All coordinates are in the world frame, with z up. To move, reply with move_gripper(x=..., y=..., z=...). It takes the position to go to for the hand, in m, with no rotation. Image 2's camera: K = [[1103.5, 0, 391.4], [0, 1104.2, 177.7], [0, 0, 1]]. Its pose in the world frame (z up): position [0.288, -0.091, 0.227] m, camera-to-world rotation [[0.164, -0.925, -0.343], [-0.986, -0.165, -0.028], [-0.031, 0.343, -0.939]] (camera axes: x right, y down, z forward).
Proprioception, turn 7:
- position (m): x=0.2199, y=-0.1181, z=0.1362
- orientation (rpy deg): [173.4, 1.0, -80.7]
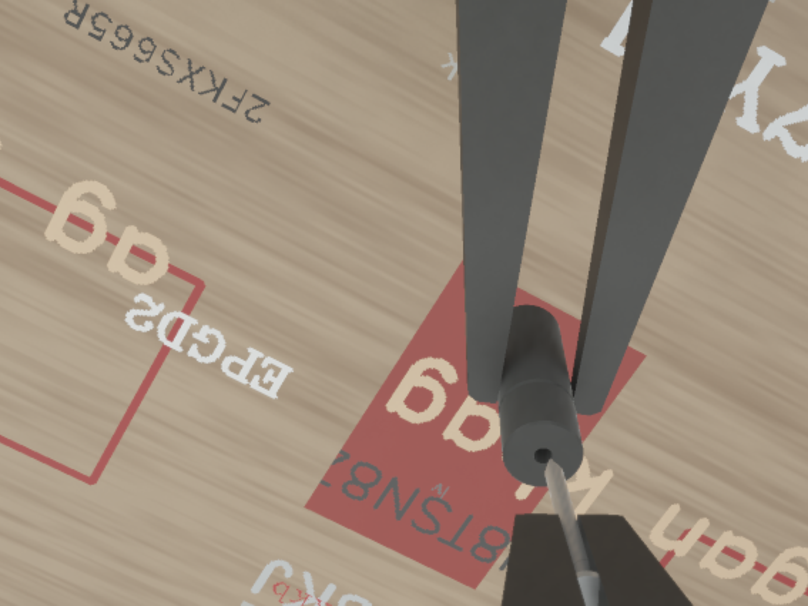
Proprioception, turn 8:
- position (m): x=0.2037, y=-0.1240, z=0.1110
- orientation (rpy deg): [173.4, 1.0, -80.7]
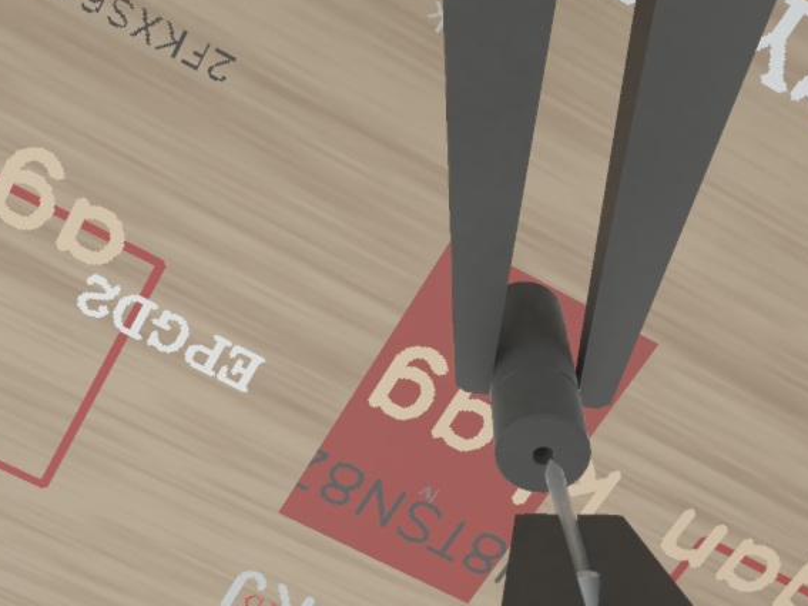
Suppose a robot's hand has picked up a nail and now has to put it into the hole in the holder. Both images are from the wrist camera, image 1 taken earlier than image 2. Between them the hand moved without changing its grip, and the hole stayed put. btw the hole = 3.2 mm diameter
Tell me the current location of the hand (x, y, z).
x=0.2037, y=-0.1240, z=0.1110
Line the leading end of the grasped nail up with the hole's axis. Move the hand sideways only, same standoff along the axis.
move_gripper(x=0.2026, y=-0.1234, z=0.1109)
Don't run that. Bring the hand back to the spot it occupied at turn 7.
move_gripper(x=0.2199, y=-0.1181, z=0.1362)
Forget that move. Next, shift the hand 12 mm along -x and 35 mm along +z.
move_gripper(x=0.1917, y=-0.1240, z=0.1460)
